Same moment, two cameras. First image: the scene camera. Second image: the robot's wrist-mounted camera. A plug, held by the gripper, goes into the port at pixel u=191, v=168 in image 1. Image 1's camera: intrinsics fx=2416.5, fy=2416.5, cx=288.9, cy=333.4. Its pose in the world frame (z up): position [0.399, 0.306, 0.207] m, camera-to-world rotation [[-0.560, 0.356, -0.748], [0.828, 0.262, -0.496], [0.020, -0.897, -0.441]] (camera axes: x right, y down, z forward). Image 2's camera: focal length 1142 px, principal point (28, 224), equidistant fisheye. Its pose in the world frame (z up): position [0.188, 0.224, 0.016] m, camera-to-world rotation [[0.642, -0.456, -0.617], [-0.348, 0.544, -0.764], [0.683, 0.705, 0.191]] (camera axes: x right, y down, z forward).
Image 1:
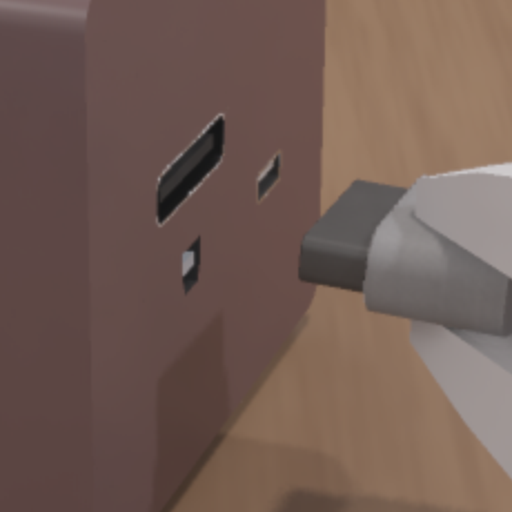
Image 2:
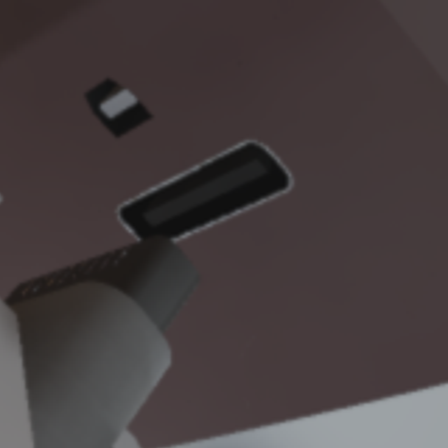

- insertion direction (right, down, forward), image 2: [0.51, -0.65, 0.56]
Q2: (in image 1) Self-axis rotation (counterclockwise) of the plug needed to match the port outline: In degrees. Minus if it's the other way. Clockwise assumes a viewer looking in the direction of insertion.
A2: 4
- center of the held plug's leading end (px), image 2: (102, 283)
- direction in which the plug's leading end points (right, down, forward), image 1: [-0.95, -0.19, 0.25]
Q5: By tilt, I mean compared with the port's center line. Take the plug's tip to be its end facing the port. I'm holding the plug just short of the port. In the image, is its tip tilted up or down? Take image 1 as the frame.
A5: Up
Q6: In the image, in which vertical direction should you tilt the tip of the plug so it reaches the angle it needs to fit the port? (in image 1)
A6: Down
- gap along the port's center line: 24.0 mm
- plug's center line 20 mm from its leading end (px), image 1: (451, 251)
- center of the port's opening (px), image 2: (199, 198)
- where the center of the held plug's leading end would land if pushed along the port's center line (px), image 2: (187, 161)
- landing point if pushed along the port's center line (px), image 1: (184, 207)
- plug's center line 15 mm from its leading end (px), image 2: (36, 368)
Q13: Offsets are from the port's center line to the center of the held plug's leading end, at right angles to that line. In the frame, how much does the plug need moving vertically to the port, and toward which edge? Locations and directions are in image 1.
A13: 6.4 mm, toward the top edge
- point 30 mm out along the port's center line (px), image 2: (94, 354)
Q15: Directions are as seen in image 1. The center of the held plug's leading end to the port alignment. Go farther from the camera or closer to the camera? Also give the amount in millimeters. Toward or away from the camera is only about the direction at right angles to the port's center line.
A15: farther, 0.7 mm
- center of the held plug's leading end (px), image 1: (328, 228)
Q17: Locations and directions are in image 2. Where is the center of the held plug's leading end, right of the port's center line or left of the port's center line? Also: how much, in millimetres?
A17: left, 4.1 mm
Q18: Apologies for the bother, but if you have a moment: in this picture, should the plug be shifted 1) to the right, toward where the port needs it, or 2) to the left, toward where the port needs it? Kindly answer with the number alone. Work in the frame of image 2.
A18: 1
